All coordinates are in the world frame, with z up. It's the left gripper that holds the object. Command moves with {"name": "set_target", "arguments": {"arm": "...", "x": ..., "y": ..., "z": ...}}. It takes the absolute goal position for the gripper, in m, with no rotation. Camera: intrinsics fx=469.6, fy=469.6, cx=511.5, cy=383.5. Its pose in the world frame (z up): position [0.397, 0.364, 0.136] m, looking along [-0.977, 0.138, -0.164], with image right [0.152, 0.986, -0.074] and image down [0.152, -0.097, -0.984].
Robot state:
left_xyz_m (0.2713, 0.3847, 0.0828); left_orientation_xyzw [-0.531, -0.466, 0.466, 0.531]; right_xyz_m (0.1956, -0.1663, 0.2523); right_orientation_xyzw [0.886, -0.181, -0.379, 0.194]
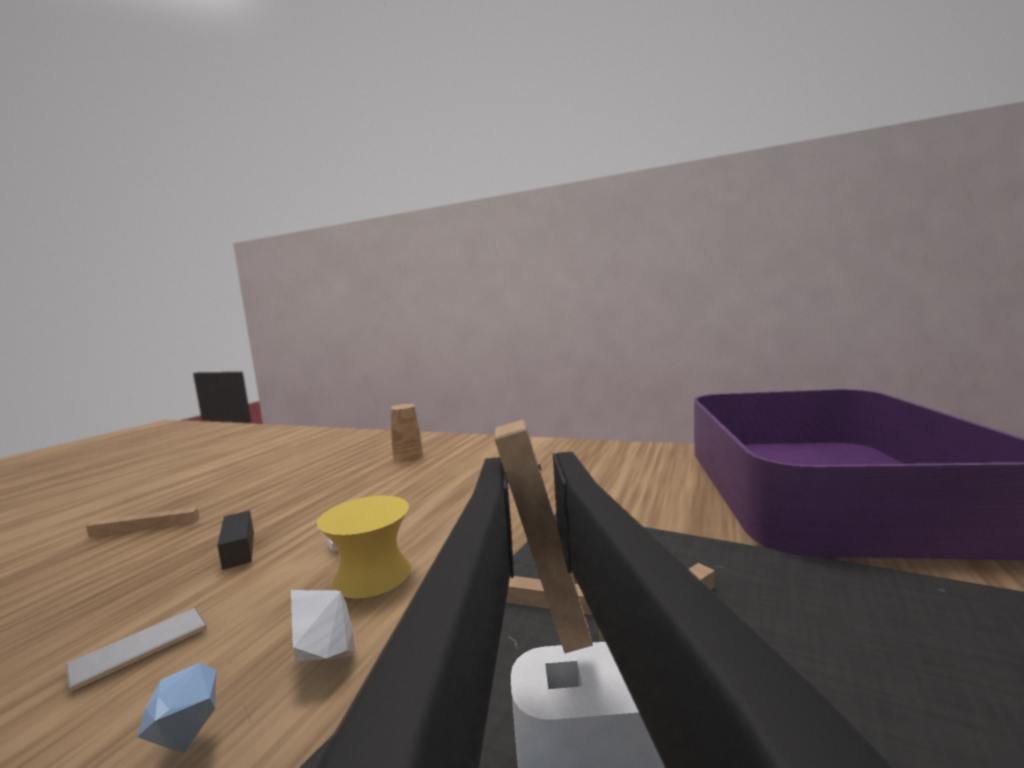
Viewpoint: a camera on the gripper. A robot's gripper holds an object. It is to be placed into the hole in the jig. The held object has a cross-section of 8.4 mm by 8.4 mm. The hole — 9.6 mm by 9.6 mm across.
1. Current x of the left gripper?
0.2713

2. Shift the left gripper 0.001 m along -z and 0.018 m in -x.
{"name": "set_target", "arguments": {"arm": "left", "x": 0.2533, "y": 0.3847, "z": 0.0818}}
